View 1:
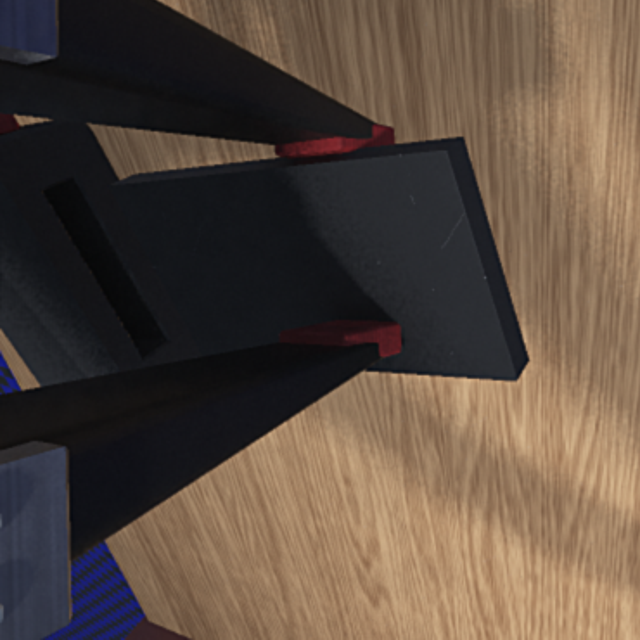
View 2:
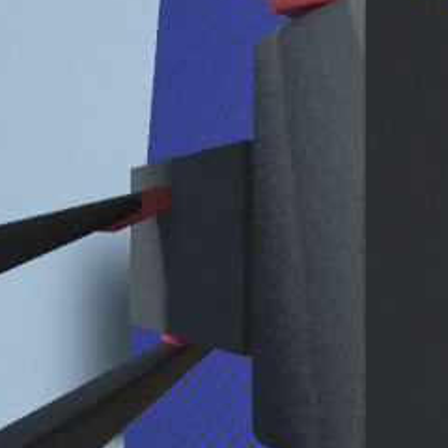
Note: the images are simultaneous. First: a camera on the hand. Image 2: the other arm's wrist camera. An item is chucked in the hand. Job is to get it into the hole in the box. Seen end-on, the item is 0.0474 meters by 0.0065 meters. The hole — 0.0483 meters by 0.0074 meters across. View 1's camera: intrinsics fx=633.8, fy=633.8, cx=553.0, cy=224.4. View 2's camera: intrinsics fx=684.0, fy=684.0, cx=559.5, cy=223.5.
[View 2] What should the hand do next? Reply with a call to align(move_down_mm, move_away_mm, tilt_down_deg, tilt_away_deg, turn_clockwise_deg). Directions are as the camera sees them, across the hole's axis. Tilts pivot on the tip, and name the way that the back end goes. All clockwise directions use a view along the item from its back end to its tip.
align(0.0, 0.1, 0, 0, 0)
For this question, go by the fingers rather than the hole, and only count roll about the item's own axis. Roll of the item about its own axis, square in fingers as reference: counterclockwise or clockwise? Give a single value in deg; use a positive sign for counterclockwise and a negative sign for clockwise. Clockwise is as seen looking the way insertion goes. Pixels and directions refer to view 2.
+27
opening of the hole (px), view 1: (111, 271)
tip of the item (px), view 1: (170, 271)
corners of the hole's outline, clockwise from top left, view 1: (44, 190), (75, 177), (168, 340), (144, 358)
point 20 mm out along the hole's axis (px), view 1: (163, 271)
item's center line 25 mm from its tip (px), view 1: (246, 270)
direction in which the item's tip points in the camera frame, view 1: [-0.91, 0.04, 0.41]
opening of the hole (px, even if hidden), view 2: (307, 248)
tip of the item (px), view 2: (258, 247)
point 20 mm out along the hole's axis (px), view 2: (264, 247)
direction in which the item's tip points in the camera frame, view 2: [0.72, -0.02, -0.69]
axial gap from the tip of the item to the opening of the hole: 23 mm
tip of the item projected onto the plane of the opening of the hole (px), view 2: (307, 248)
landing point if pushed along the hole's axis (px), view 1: (110, 272)
